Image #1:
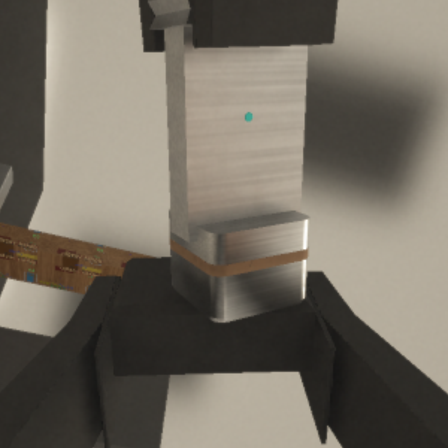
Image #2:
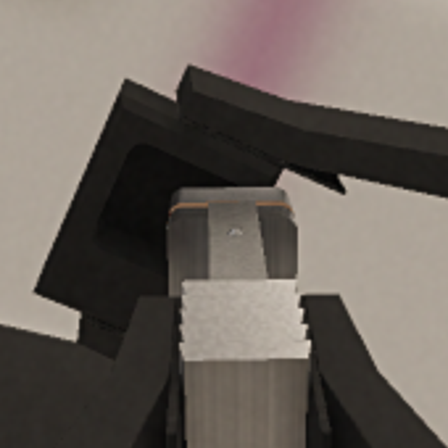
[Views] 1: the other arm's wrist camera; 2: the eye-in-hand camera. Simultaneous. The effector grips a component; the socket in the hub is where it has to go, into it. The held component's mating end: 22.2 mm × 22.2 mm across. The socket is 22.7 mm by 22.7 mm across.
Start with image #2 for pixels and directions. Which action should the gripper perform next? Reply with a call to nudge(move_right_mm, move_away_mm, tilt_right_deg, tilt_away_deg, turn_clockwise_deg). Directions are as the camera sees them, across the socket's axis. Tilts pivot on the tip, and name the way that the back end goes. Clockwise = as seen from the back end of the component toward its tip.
nudge(-12.1, -4.4, 0, 0, 26)
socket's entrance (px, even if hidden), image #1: [228, 277]
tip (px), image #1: [236, 294]
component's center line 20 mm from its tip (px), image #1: [237, 202]
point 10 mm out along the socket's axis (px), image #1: [228, 236]
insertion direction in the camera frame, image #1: [0.02, 0.93, 0.36]
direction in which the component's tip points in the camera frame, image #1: [0.02, 0.93, 0.36]
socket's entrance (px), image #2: [166, 216]
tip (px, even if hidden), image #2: [230, 242]
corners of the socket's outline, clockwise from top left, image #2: [134, 137], [247, 189], [196, 290], [87, 244]
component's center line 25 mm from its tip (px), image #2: [234, 295]
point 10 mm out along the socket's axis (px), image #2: [164, 235]
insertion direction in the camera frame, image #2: [-0.05, -0.40, 0.91]
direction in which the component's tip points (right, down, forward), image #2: [-0.05, -0.40, 0.91]
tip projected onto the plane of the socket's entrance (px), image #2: [230, 240]
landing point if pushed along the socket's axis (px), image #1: [236, 299]
